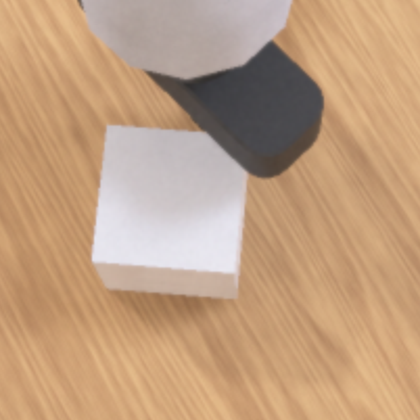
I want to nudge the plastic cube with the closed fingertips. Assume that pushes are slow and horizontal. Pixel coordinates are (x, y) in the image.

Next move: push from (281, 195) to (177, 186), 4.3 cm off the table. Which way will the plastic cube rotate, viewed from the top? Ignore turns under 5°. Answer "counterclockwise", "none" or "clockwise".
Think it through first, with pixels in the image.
In the image, it goes mostly left.
The center of mass is at (174, 215). Projected to the push's height, it's at (172, 207).
The push's line passes above the center of mass.
Pushing left, above the center of mass, turns it counterclockwise.
Answer: counterclockwise
